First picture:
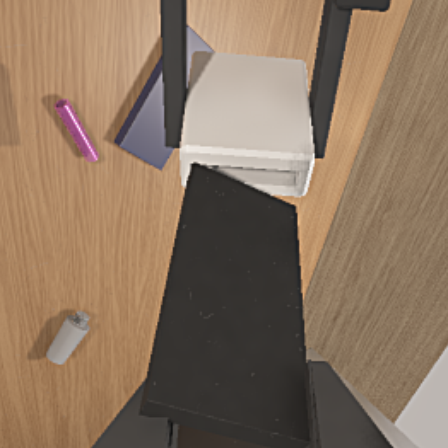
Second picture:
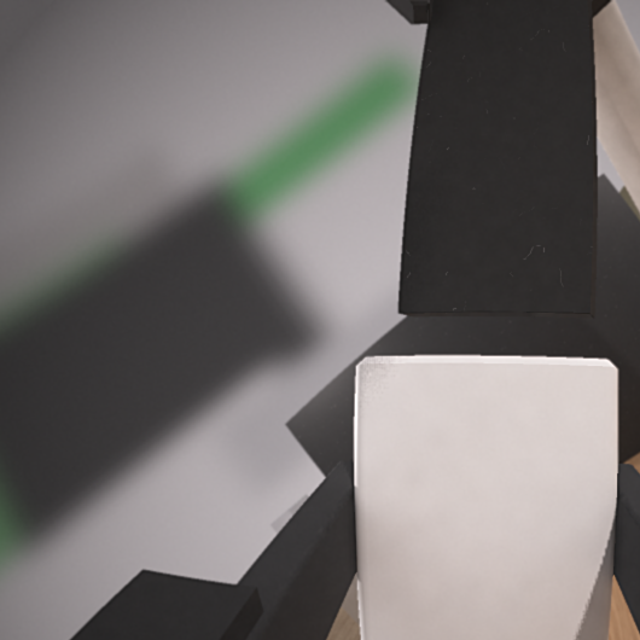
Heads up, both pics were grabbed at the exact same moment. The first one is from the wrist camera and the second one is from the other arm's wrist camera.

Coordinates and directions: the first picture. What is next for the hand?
Tilt the grasped item's back end 10° away from the camera, pivoting on its tip. Twist it 20° counterclockwise, as seen from its back end. Shift the grasped item 0.1 cm away from the camera. Then push it straight in.
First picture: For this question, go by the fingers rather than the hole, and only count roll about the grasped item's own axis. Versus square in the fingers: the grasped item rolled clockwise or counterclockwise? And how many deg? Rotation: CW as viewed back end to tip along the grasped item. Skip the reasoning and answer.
25° clockwise
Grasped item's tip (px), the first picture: [243, 191]
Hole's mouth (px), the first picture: [244, 175]
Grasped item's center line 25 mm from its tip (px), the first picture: [240, 234]
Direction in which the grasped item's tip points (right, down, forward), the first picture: [0.03, -0.77, 0.64]
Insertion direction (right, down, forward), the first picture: [0.01, -0.86, 0.50]
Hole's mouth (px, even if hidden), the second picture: [490, 364]
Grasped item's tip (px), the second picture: [492, 314]
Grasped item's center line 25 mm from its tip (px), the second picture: [498, 199]
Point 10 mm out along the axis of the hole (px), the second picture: [490, 316]
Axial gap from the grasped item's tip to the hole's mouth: 1.0 cm
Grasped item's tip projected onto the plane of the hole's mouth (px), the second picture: [491, 363]
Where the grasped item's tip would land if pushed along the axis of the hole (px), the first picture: [243, 172]
